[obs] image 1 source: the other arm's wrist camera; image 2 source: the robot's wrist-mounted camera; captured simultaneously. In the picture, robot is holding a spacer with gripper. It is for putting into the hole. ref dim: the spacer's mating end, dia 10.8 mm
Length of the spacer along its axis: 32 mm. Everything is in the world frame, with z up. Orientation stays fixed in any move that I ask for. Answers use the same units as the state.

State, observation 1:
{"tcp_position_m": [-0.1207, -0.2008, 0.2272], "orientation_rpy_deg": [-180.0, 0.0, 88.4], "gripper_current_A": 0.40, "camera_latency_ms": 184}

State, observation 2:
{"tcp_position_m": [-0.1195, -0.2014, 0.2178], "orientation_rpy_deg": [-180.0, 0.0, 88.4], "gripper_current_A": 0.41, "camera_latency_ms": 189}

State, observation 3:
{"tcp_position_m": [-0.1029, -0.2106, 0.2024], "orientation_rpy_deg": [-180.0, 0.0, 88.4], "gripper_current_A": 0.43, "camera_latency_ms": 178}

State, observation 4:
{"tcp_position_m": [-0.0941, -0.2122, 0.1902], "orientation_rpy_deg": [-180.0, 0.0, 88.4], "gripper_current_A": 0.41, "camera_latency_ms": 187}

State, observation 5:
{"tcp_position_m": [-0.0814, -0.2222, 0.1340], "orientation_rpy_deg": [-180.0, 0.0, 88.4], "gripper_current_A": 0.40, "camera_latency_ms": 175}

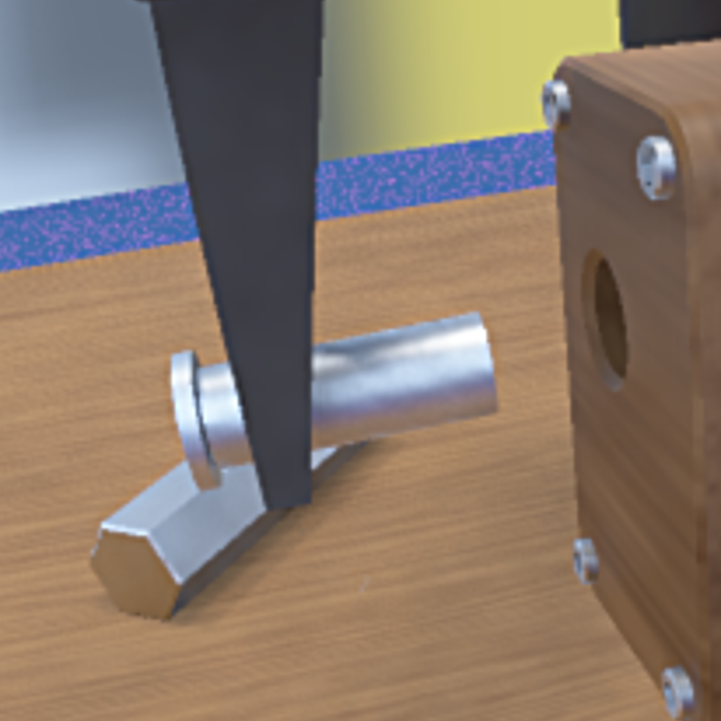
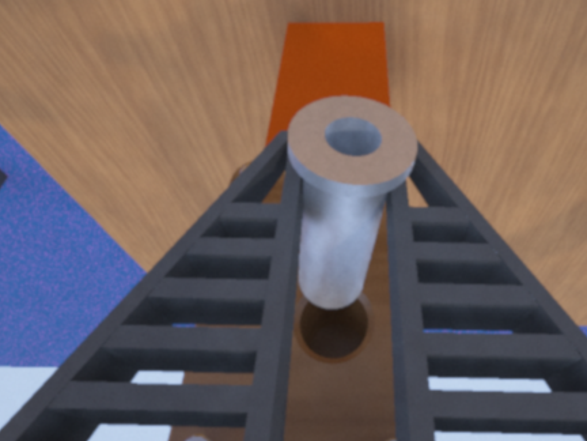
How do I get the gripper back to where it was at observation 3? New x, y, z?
[-0.1029, -0.2106, 0.2024]
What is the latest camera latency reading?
175 ms
